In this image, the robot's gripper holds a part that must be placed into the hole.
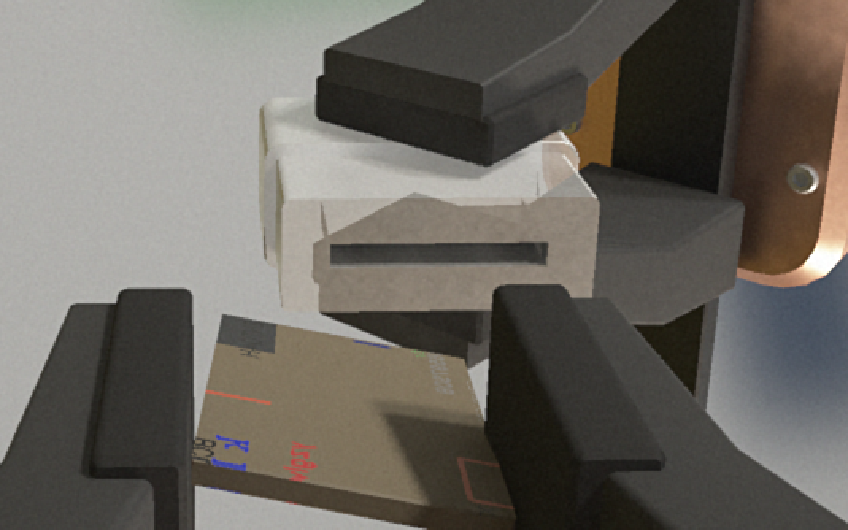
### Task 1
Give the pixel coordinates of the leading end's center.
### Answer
(340, 345)
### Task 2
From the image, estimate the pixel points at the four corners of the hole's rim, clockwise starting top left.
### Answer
(330, 244), (548, 242), (546, 265), (329, 268)
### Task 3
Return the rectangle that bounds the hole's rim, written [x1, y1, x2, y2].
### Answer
[329, 242, 548, 268]
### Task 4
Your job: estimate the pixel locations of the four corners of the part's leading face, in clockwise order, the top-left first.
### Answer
(222, 312), (463, 358), (459, 378), (218, 333)
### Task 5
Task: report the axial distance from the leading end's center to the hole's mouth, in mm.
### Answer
20.0
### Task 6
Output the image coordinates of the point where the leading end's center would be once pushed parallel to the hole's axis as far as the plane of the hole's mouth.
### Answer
(323, 257)
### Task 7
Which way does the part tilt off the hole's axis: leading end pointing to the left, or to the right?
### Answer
right
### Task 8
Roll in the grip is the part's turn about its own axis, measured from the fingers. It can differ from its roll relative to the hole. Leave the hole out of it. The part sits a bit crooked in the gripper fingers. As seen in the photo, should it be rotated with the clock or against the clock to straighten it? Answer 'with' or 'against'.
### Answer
against
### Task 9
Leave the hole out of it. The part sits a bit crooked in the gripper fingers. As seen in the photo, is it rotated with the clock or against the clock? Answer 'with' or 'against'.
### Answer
with
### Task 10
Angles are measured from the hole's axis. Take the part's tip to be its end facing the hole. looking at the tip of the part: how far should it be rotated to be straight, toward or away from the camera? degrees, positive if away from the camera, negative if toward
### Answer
-10°
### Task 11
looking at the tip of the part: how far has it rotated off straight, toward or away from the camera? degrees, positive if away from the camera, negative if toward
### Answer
+10°
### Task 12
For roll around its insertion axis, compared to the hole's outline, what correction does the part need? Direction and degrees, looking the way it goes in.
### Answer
Counterclockwise 10°
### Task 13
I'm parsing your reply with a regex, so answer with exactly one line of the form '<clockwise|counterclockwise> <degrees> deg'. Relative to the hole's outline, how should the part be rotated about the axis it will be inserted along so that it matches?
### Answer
counterclockwise 10 deg
